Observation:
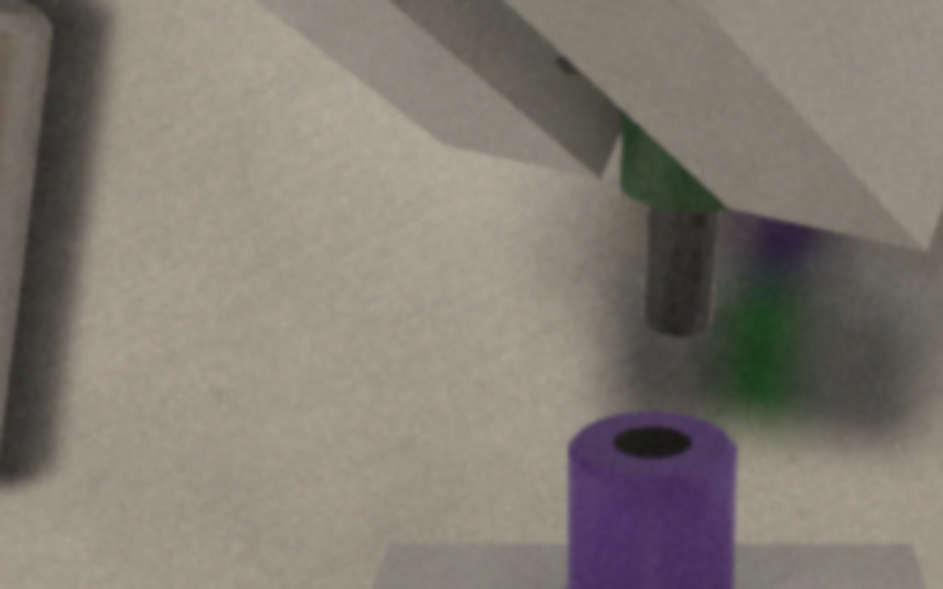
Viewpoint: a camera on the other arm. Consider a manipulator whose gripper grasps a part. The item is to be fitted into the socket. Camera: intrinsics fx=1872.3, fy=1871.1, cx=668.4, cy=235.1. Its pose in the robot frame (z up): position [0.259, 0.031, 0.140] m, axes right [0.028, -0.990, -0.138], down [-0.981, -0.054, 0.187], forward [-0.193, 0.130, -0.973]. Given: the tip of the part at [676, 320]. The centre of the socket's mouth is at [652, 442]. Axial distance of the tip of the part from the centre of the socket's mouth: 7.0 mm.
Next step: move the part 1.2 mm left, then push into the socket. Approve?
Not yet. Tilt the part's tail end 3° left and 6° away from the camera, pivoting on its tip. Then make that move, and guide it straight in.
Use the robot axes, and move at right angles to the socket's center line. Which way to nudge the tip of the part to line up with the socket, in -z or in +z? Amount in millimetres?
+z, 0.4 mm
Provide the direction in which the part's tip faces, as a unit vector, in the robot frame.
[-0.97, 0.06, -0.22]
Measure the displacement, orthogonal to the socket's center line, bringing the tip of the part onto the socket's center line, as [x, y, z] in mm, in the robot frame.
[-0.1, 1.2, 0.4]
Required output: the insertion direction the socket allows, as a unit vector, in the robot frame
[-0.99, 0.00, -0.12]
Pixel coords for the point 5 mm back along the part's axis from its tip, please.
[682, 236]
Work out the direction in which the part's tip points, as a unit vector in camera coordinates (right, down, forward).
[-0.06, 0.91, 0.41]
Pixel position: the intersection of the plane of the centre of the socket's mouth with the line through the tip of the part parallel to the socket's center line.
[674, 440]
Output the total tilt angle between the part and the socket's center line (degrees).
7°
